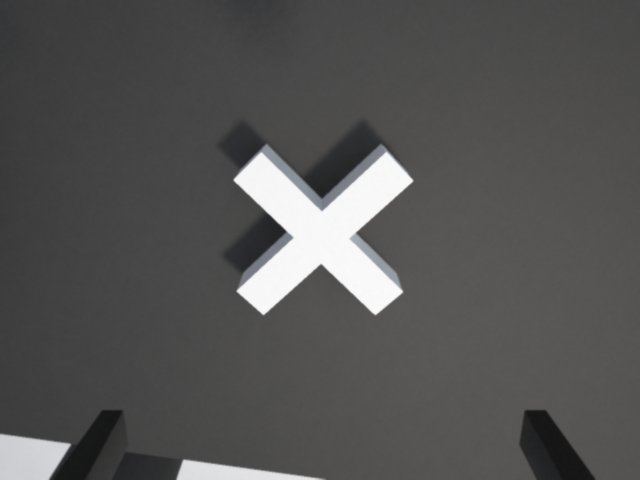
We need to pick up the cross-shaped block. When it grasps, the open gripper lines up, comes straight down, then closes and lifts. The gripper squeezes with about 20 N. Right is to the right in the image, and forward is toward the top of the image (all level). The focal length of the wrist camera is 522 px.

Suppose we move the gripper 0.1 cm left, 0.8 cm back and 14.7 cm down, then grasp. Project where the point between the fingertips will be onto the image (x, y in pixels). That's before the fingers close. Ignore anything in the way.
[321, 241]

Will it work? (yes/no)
yes
